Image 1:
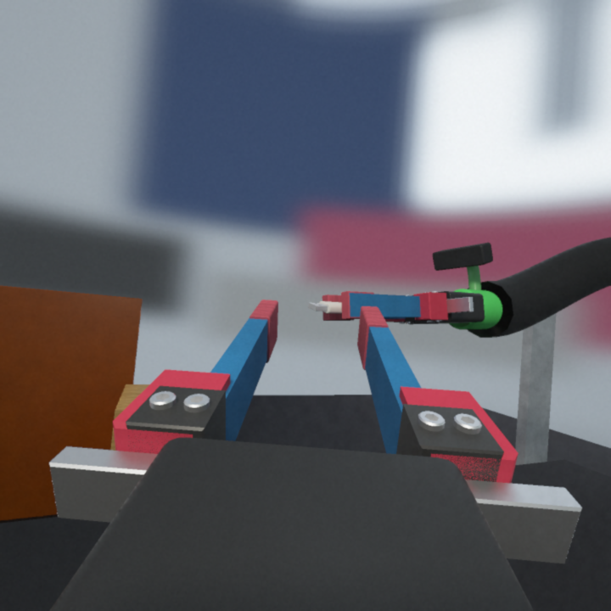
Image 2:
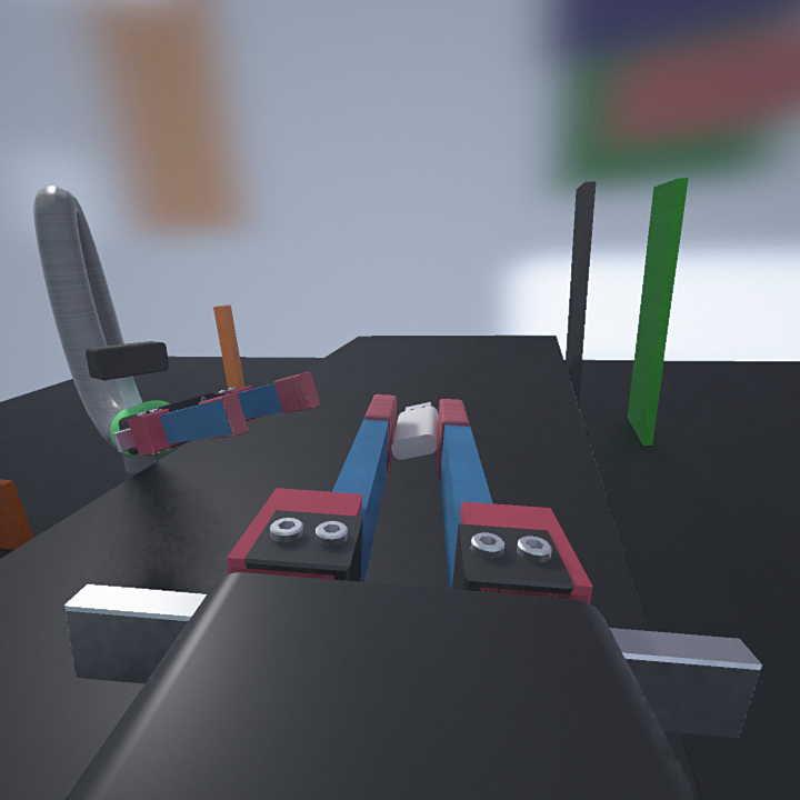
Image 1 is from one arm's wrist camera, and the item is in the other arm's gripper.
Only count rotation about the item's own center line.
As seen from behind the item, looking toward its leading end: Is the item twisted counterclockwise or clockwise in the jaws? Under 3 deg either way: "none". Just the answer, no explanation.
Counterclockwise
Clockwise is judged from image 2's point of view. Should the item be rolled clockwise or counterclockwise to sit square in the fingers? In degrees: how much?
17 deg clockwise
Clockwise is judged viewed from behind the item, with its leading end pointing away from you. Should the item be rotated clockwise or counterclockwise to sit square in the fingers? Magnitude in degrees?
17 deg clockwise
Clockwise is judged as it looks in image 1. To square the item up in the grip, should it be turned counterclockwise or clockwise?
Counterclockwise
